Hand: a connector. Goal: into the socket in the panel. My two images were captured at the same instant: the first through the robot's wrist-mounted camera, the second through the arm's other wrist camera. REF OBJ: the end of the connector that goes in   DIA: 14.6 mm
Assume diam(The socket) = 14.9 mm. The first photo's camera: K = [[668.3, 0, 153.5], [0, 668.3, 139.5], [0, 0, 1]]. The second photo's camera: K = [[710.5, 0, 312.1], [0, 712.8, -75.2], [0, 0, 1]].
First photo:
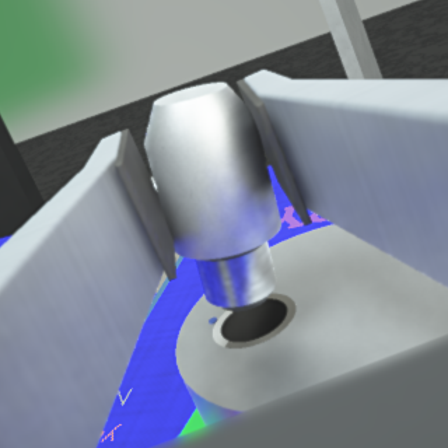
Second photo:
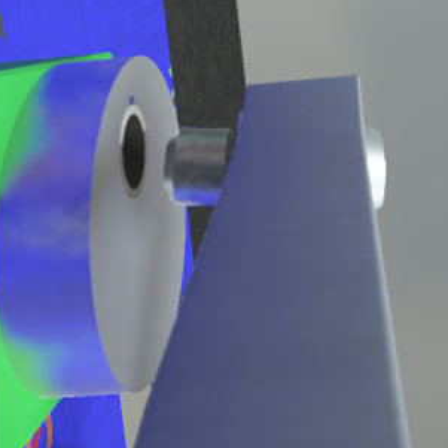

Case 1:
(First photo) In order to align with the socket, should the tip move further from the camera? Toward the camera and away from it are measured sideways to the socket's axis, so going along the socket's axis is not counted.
Yes
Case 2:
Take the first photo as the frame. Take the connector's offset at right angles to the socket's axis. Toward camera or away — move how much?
4.7 mm away from the camera.
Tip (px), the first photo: (243, 298)
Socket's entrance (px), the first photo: (253, 319)
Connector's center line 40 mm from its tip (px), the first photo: (193, 107)
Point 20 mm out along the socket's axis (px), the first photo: (217, 237)
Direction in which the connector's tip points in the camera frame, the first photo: [0.26, 0.94, 0.21]
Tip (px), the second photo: (168, 165)
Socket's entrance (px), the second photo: (134, 151)
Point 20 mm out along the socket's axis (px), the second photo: (229, 142)
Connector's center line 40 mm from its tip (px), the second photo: (367, 168)
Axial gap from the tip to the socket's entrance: 8.0 mm
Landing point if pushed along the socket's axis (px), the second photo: (129, 168)
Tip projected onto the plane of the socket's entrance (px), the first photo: (258, 331)
